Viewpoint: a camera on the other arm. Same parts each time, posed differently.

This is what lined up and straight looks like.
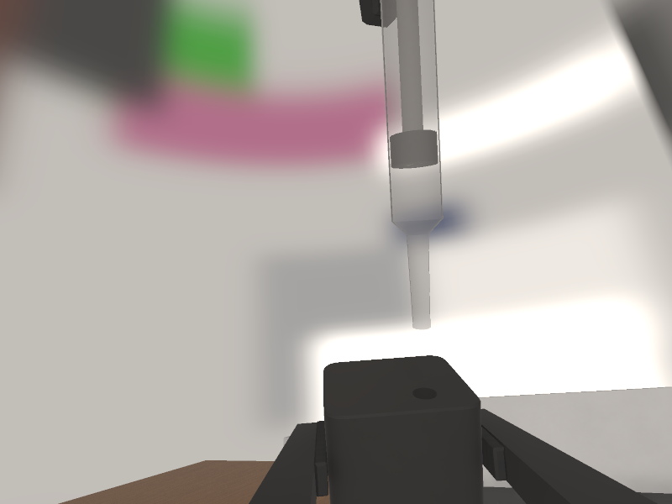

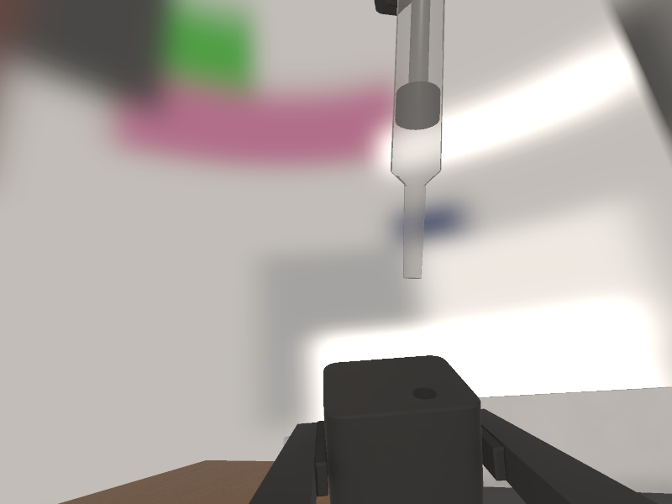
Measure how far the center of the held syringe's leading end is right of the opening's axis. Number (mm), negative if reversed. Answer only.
-1
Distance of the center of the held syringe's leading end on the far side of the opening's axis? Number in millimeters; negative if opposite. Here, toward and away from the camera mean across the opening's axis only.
-3

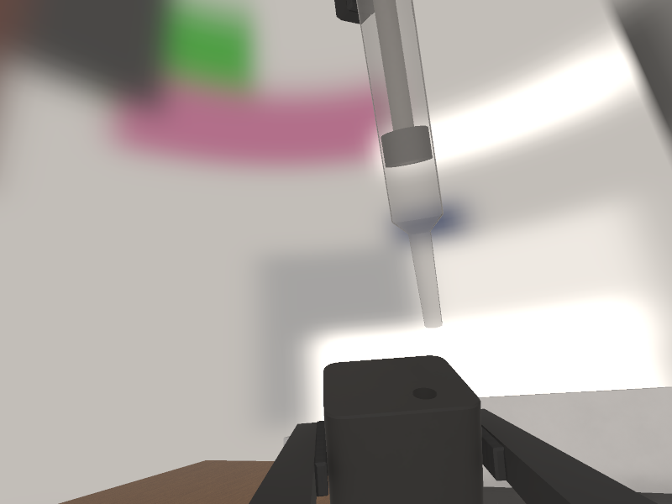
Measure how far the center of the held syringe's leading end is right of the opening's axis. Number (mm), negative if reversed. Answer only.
2
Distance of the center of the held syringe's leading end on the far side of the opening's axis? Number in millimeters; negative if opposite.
0

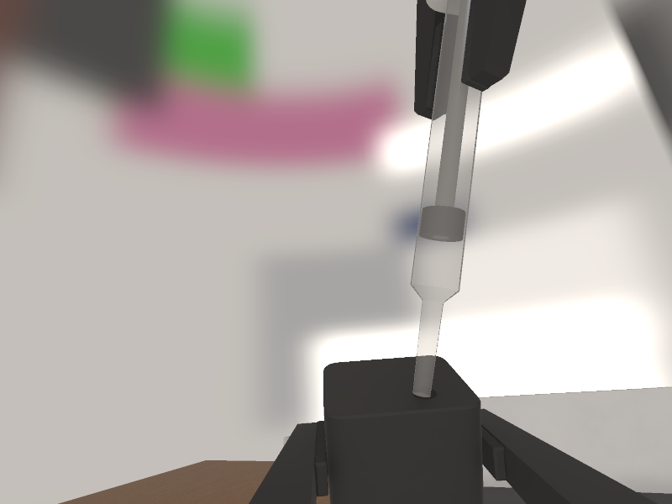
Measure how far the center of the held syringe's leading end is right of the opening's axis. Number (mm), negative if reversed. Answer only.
-1
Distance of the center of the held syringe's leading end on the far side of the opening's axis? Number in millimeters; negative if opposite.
-2

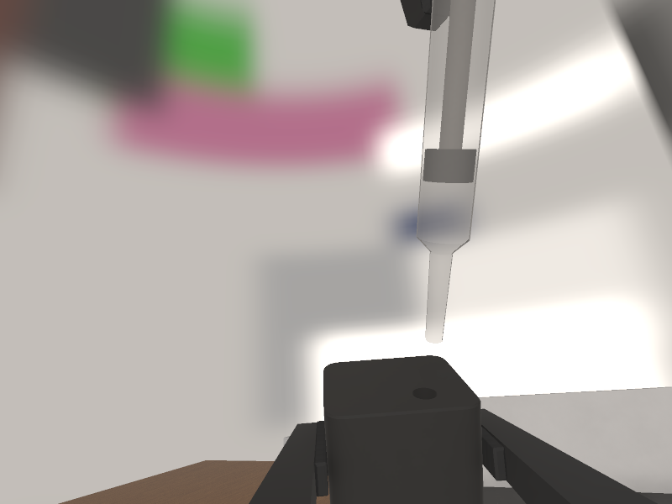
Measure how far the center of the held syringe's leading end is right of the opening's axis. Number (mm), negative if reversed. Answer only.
2
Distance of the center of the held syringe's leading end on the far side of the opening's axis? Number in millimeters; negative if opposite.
2

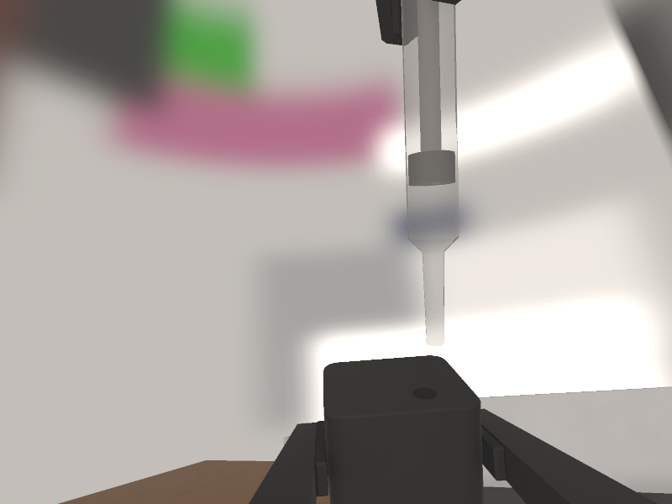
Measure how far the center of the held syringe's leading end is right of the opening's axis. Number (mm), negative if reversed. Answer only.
3
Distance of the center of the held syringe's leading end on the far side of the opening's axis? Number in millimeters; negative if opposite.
1

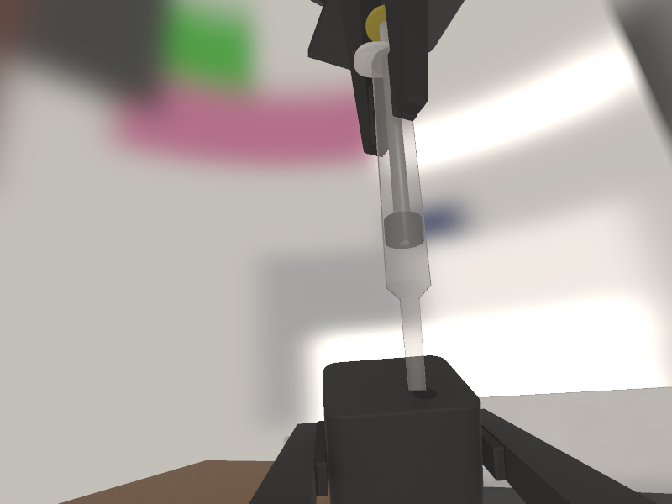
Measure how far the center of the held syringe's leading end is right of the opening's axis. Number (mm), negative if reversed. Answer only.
-2
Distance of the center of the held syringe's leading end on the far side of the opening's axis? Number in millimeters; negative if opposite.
-2

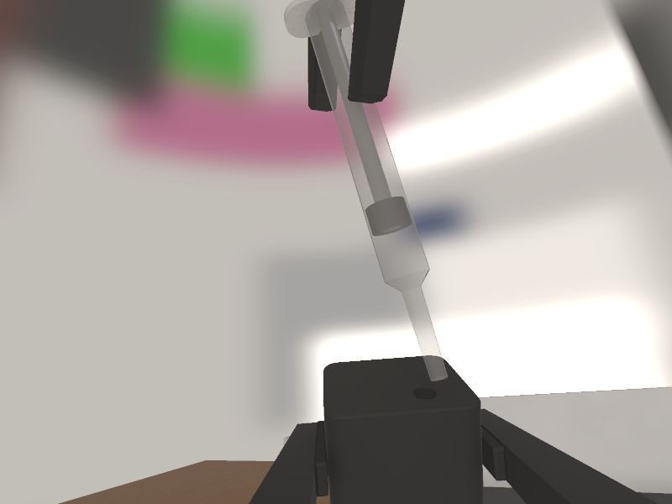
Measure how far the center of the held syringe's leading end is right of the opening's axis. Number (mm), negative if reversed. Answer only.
3
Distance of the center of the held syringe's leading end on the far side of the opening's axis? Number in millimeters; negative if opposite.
0
